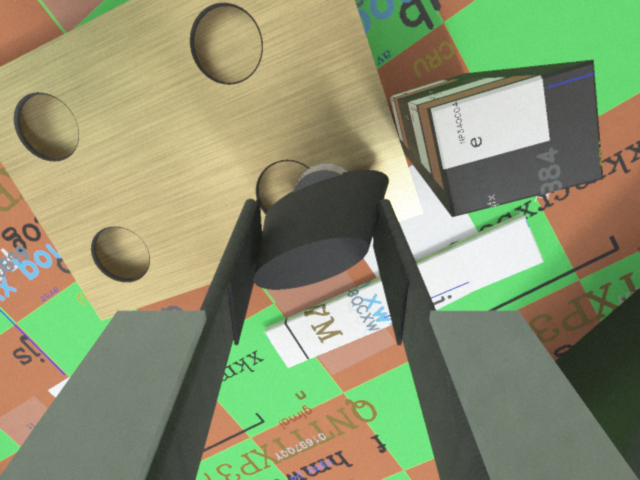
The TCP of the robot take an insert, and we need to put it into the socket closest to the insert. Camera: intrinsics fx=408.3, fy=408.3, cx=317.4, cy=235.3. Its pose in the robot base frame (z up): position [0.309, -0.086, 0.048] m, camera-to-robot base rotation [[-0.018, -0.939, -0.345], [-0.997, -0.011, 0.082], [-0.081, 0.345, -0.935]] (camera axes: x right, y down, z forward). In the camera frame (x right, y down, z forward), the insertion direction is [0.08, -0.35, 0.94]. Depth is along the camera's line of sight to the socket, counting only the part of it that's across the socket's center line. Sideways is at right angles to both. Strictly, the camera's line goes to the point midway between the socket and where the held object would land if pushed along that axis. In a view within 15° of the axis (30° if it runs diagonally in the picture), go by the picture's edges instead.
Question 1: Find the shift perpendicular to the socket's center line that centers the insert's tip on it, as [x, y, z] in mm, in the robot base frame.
[0.1, 13.7, 0.0]
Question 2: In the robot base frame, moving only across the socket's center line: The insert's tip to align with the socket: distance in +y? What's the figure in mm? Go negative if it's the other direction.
13.7
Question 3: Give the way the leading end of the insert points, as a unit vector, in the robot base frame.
[0.00, 0.00, -1.00]
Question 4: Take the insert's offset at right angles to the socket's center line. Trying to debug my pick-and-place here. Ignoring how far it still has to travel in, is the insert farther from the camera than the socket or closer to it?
Closer
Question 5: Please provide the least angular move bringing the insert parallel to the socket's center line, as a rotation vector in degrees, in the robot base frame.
[0, 0, 0]
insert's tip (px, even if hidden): x=326, y=193
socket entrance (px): x=288, y=193
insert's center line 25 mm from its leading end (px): x=321, y=214
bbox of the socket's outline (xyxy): [257, 161, 319, 223]
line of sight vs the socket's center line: 17 degrees
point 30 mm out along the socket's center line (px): x=273, y=219
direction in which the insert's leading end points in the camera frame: [0.08, -0.35, 0.94]
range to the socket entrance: 14.6 cm
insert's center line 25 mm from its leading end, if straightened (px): x=321, y=214
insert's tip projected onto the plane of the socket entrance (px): x=326, y=193
